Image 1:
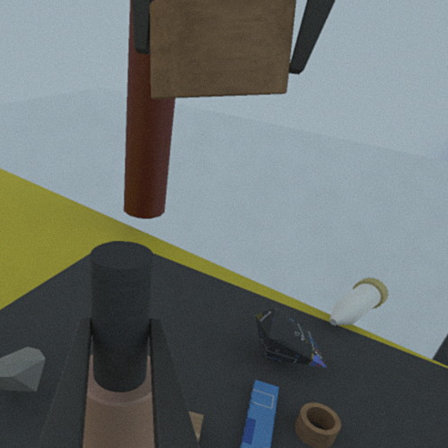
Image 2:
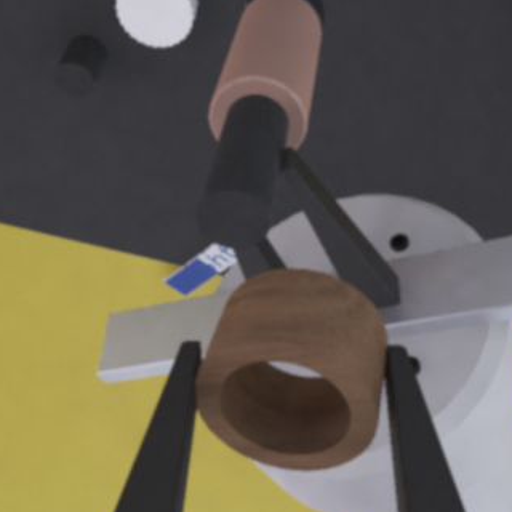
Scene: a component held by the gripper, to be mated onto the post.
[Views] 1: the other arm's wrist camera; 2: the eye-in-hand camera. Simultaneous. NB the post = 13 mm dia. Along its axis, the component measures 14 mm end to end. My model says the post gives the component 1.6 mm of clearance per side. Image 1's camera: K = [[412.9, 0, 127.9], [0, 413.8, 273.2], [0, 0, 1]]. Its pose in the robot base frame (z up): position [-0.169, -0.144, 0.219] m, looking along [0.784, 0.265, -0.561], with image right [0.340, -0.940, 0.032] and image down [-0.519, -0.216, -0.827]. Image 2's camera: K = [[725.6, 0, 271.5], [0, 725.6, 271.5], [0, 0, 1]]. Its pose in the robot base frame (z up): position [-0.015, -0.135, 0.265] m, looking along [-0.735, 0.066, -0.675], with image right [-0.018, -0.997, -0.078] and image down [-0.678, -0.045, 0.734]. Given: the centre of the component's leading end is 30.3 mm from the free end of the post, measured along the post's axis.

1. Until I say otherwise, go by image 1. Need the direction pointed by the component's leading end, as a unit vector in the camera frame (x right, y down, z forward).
[0.04, 0.92, 0.39]
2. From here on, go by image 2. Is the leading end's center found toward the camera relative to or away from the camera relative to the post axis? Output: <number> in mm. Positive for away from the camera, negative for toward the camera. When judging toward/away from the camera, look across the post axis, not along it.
-8.0
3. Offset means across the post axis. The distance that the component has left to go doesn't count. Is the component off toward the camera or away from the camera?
toward the camera
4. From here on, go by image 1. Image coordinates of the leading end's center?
[216, 96]
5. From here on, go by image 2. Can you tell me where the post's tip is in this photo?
[232, 220]
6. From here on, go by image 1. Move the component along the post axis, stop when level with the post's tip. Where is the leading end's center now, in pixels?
[198, 254]
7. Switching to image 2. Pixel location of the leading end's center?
[303, 333]
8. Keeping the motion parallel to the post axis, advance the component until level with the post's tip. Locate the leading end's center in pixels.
[319, 199]
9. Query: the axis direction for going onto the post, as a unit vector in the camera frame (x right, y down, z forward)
[0.12, -0.67, 0.73]
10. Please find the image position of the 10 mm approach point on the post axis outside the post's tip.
[223, 259]
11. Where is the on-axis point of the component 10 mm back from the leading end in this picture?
[289, 387]
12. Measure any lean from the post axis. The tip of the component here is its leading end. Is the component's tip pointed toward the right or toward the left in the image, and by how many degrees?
Toward the right, 6°
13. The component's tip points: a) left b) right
b
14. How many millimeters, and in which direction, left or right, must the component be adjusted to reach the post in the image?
13.7 mm, left
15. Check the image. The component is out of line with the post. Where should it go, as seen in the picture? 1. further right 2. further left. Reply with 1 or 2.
2
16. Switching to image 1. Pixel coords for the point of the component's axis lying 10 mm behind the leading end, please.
[219, 29]
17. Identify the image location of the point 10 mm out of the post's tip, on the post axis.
[122, 207]
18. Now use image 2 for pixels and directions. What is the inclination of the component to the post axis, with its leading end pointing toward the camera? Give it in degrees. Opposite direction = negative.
-4
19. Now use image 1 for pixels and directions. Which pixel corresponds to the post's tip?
[121, 254]
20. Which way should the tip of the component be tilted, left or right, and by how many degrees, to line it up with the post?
Left, 4 degrees
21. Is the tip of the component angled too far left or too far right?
Too far right
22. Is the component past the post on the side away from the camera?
Yes
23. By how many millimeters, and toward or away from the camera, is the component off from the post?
2.0 mm away from the camera.
